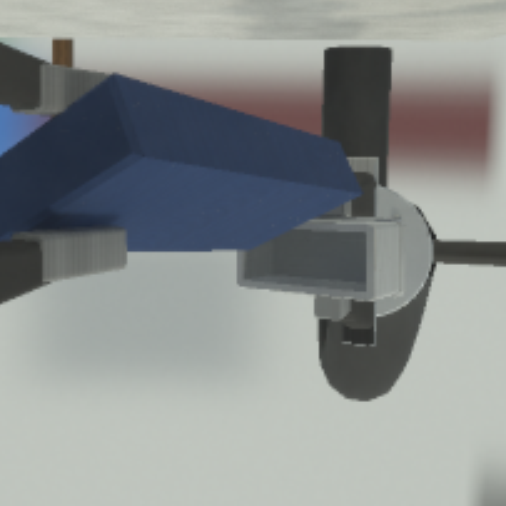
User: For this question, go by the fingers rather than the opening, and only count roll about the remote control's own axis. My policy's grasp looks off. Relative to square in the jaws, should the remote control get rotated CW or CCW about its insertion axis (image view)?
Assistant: CW

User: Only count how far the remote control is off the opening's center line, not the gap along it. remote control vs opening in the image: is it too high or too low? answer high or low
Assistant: high

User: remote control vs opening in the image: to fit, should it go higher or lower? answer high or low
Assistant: low

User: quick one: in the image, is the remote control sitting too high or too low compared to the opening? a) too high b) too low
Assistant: a

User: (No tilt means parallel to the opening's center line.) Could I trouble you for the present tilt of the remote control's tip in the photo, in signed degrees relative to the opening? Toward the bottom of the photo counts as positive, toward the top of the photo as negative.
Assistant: +3°

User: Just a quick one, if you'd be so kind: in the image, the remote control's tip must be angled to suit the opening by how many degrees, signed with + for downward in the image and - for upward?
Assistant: -3°

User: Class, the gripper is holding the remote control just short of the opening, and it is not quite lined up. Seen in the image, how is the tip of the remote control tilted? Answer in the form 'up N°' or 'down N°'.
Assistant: down 3°

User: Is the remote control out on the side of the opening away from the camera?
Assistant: No

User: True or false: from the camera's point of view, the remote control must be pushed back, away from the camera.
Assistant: True

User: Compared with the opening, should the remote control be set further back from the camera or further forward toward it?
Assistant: Further back

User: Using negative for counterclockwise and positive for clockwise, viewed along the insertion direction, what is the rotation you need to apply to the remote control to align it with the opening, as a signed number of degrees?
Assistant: +27°

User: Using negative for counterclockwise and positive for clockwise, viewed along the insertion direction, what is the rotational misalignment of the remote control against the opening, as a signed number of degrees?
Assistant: -27°
